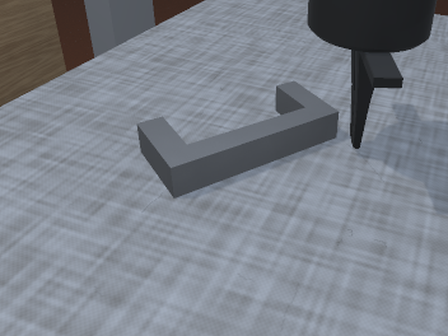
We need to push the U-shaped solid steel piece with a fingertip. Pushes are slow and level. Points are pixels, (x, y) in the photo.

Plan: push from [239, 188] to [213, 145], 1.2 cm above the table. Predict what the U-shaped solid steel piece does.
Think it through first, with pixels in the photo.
In the photo, it goes mostly up.
The center of mass is at [249, 136].
The push's line passes left of the center of mass.
Pushing up, left of the center of mass, turns it clockwise.
Answer: It slides, and turns clockwise by about 20° (seen from above).
